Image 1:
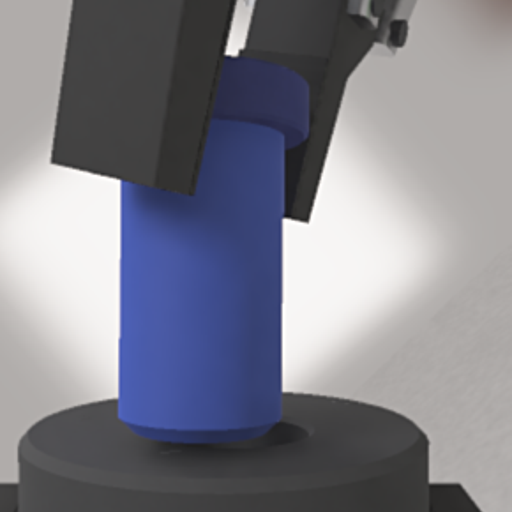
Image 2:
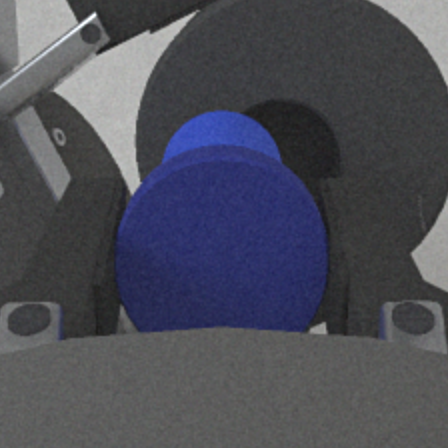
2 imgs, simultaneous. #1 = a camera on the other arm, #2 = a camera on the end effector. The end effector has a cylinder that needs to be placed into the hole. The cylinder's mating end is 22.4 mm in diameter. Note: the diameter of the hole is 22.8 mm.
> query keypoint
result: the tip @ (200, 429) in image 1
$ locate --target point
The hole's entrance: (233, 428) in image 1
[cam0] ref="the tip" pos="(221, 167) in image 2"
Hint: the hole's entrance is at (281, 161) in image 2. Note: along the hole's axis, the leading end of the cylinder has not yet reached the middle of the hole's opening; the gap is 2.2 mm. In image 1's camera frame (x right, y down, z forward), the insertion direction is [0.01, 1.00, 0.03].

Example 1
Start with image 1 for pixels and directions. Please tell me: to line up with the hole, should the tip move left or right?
Right

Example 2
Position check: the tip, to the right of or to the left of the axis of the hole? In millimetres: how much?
4.8 mm left

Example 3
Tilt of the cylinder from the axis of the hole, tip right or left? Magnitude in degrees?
1° left

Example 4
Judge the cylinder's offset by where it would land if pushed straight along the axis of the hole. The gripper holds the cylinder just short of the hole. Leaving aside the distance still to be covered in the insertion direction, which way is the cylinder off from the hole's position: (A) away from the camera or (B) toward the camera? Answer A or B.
B

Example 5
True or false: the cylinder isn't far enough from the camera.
True

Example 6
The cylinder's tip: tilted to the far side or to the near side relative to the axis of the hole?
Near side

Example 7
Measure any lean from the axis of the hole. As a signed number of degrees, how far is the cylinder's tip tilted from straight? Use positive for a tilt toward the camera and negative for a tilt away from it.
+2°
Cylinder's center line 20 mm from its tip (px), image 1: (201, 283)
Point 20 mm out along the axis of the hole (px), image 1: (232, 296)
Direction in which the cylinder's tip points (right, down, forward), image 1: [-0.01, 1.00, -0.01]
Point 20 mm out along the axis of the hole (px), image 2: (285, 193)
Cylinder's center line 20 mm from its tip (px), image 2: (221, 200)
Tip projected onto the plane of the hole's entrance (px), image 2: (222, 164)
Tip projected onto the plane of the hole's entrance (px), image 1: (200, 445)
